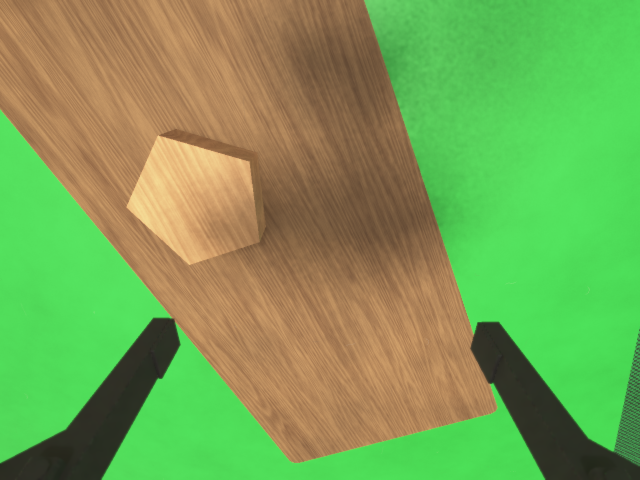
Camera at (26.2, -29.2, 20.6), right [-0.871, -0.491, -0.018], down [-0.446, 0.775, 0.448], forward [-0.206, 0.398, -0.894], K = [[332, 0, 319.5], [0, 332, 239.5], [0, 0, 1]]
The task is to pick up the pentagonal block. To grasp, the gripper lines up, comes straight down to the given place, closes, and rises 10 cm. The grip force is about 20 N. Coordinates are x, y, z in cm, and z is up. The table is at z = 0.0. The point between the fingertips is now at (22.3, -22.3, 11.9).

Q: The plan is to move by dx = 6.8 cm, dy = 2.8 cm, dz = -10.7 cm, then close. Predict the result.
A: It's held firmly, and lifts cleanly.

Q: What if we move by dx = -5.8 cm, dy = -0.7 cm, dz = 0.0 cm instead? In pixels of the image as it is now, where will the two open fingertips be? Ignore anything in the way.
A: (332, 379) and (607, 383)

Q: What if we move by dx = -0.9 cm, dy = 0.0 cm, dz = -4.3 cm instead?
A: (233, 274) and (451, 276)
